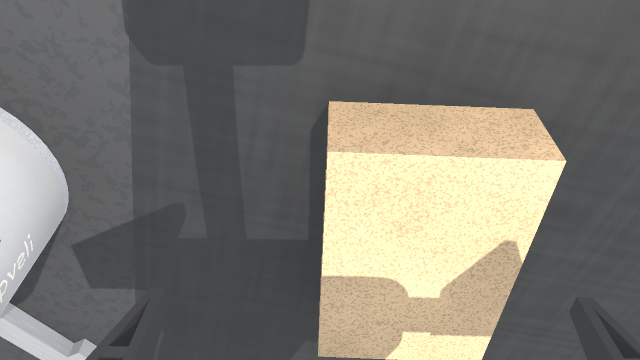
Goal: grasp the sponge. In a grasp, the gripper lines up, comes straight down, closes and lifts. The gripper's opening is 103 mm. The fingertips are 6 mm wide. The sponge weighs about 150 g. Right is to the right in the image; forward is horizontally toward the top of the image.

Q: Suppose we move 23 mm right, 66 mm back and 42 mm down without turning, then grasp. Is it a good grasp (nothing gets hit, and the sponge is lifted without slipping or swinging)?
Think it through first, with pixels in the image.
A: Open fingertips: [281, 316] and [536, 322]
Their height above the table: 19 mm
Way in: clear.
The fingers overlap it by 10 mm from their tips.
Width at the pads: 65 mm
Once gripped, the pads press on it head-on.
Weight: about 150 g
Center of mass: [413, 247], 37 mm horizontally from the middle of where it's gripped
The pads can hold that.
Answer: Yes

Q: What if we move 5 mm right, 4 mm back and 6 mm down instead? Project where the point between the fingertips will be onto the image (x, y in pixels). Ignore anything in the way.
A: [383, 291]

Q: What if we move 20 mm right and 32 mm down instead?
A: [429, 216]

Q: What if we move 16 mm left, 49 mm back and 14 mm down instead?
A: [310, 354]

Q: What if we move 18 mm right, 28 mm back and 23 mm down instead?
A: [415, 296]

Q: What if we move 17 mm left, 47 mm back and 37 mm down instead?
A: [310, 296]

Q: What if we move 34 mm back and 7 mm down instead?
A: [360, 352]

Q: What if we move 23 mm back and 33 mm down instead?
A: [358, 263]
